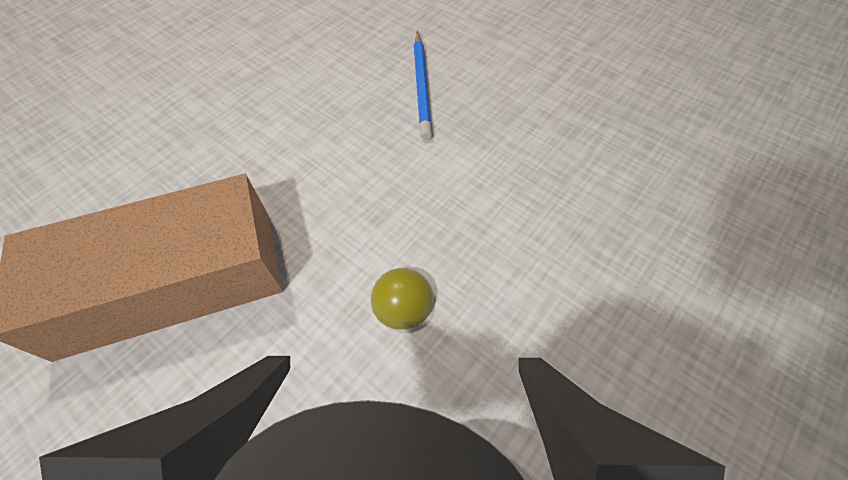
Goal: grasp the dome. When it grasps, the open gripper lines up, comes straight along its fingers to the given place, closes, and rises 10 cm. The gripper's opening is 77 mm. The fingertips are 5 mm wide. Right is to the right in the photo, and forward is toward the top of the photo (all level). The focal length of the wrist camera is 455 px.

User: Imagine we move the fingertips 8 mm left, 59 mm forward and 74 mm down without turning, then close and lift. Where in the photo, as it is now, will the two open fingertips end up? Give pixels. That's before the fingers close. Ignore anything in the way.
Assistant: (328, 294) and (469, 294)

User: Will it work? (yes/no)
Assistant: no

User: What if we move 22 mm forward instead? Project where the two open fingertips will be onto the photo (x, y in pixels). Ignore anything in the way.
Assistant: (298, 302) and (511, 303)

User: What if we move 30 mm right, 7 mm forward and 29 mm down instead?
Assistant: (386, 363) and (579, 365)

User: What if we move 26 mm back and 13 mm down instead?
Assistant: (288, 450) and (520, 453)

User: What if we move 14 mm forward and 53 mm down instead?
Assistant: (326, 363) and (496, 365)

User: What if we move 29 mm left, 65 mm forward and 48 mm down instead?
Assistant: (277, 261) and (430, 261)

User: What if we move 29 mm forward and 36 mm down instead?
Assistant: (322, 318) and (498, 319)
